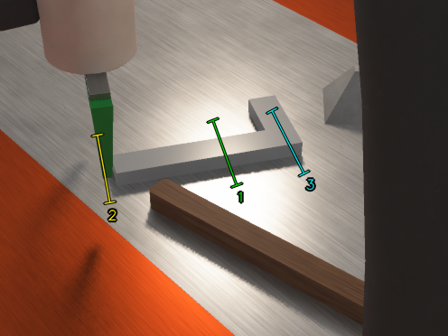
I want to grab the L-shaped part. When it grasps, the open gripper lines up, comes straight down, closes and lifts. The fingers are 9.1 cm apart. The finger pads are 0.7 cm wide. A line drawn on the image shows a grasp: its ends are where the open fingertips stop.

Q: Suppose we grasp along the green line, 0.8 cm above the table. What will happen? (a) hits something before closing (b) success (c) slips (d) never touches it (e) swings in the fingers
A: b
